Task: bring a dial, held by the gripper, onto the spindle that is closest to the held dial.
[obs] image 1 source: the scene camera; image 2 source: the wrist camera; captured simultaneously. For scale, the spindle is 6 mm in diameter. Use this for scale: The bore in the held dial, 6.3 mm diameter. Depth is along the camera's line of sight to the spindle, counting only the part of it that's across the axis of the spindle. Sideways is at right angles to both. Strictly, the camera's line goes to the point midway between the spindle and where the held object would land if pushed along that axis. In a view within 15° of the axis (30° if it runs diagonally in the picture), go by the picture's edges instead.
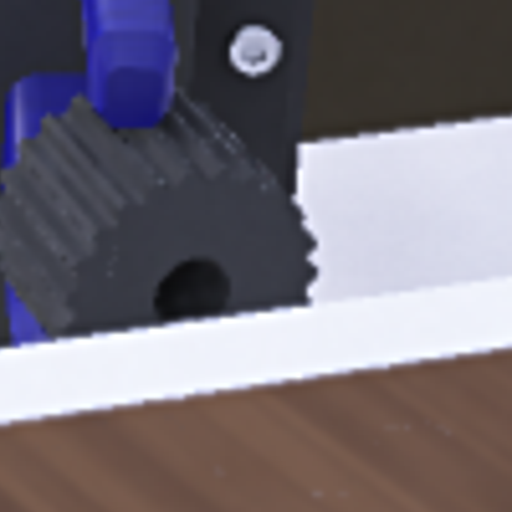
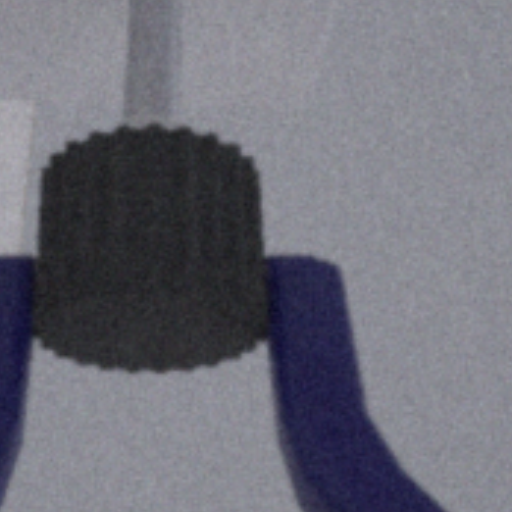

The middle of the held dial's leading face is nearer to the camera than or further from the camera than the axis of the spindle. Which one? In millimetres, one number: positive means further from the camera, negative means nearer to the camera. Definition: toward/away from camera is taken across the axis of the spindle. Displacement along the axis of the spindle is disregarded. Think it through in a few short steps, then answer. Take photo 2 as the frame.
Photo 2: leading end at (150, 181), spindle at (150, 129)
Photo 1: leading end at (192, 295), spindle at (181, 357)
Let g be the gap along the axis, d the offset away from photo 2's camera, and s the offset to the right in photo 2
s ≈ 0.2 mm
In photo 2 it looks 5.0 mm out along the axis: 0.85 g + 0.52 d = 5.0
In photo 1 it looks 3.8 mm across the axis (right is positive): -0.78 d + 0.63 s = 3.8
Solving: g = 8.8 mm, d = -4.7 mm
Final answer: -4.7
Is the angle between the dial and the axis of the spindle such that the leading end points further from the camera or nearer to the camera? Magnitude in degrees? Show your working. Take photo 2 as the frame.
Leading end at (150, 181)
10 mm back along its center line: (150, 277)
If it were straight, that would be at (145, 277)
The difference has a component of 0.4 px nearer to the camera
At about 4.34 px/mm, that's 0.4 / 4.34 = 0.1 mm
Its back end leans asin(0.1 / 10) = 1° that way, so its leading end points further from the camera
Final answer: 1° further
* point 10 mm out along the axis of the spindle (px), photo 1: (128, 299)
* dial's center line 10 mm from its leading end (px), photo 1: (141, 235)
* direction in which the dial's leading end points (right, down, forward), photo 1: [0.38, 0.46, -0.80]
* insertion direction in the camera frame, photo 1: [0.39, 0.42, -0.82]
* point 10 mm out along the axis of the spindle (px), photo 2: (146, 215)
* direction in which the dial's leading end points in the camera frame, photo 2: [0.00, -0.89, 0.46]
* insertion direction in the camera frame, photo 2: [0.04, -0.89, 0.45]
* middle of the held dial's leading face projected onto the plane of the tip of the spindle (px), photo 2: (153, 104)
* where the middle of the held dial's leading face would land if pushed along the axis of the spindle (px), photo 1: (240, 344)
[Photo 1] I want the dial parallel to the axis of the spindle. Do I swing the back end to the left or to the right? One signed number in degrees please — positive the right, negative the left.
-2
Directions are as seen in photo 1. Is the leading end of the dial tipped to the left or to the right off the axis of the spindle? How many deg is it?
2° left
